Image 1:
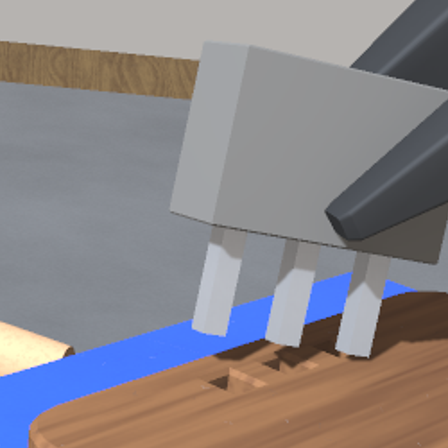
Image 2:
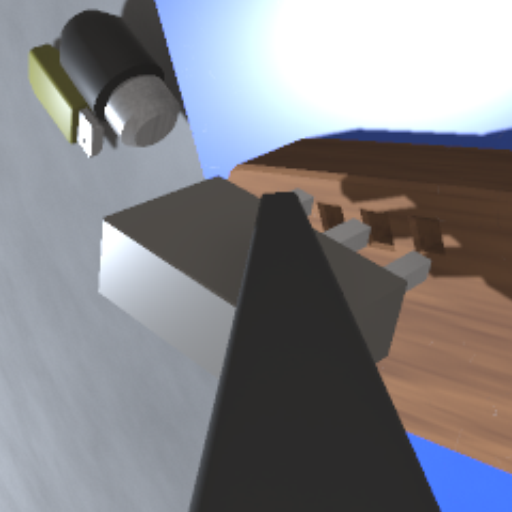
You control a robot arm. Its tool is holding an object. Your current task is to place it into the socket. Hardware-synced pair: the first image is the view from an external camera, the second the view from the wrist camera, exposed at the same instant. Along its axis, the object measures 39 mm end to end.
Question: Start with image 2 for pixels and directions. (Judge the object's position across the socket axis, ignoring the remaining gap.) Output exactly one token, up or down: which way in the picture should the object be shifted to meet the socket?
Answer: down

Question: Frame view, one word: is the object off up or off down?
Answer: up

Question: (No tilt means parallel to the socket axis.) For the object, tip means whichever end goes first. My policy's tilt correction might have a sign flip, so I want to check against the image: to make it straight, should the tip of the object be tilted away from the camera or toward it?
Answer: The tip should be tilted toward the camera.

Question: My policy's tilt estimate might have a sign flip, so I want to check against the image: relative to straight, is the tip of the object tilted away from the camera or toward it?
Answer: The tip is tilted away from the camera.

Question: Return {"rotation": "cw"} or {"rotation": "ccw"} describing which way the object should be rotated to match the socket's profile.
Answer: {"rotation": "ccw"}
